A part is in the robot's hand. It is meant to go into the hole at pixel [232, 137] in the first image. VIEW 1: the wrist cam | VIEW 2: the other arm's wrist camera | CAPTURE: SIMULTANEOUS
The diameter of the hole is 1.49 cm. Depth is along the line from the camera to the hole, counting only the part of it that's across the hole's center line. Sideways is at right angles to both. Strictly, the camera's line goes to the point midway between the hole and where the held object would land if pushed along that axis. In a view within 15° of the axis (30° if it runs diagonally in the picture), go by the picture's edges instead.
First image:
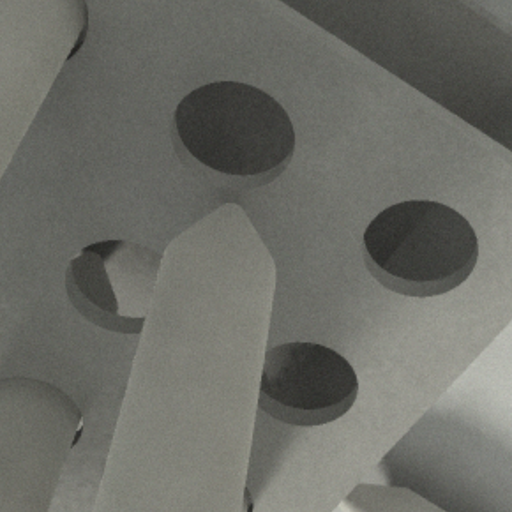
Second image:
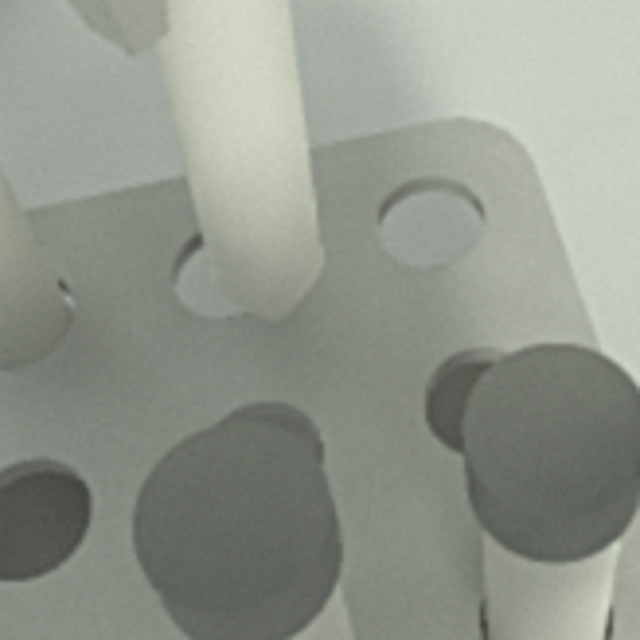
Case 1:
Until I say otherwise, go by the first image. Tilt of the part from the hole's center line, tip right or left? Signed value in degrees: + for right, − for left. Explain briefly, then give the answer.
Tip at [231, 214]
30 mm back along its center line: [197, 373]
If it were straight, that would be at [191, 365]
The difference has a component of 7.8 px right
At about 9.63 px/mm, that's 7.8 / 9.63 = 0.8 mm
Its tail end leans asin(0.8 / 30) = 2° that way, so its tip points left
So: -2
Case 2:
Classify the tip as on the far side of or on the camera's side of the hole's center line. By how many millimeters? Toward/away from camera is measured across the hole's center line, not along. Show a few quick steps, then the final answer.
The first image: tip at [231, 214], hole at [232, 137]
The second image: tip at [276, 309], hole at [228, 268]
Let g be the gap along the axis, d the offset away from the first image's camera, and s the offset to the right in the first image
s ≈ 2.2 mm
In the first image it looks 9.2 mm out along the axis: 0.51 g + 0.86 d - 0.01 s = 9.2
In the second image it looks -6.9 mm out along the axis: 0.55 g - 0.82 d + 0.18 s = -6.9
Solving: g = 1.4 mm, d = 9.9 mm
So: Far side, 9.9 mm
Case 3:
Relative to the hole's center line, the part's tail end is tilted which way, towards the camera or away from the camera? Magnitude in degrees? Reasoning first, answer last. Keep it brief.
Tip at [231, 214]
30 mm back along its center line: [197, 373]
If it were straight, that would be at [191, 365]
The difference has a component of 6.0 px away from the camera
At about 7.28 px/mm, that's 6.0 / 7.28 = 0.8 mm
Its tail end leans asin(0.8 / 30) = 2° that way, so its tip points towards the camera
So: Away, 2°
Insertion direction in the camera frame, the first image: [-0.01, -0.57, 0.82]
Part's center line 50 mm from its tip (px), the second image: [229, 63]
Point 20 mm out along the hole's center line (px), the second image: [202, 182]
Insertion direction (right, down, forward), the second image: [-0.01, 0.63, 0.78]
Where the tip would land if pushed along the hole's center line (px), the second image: [277, 315]
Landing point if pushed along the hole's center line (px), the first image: [232, 208]
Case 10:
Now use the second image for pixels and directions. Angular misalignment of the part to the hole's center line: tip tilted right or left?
Left
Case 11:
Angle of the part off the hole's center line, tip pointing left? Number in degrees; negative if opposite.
2
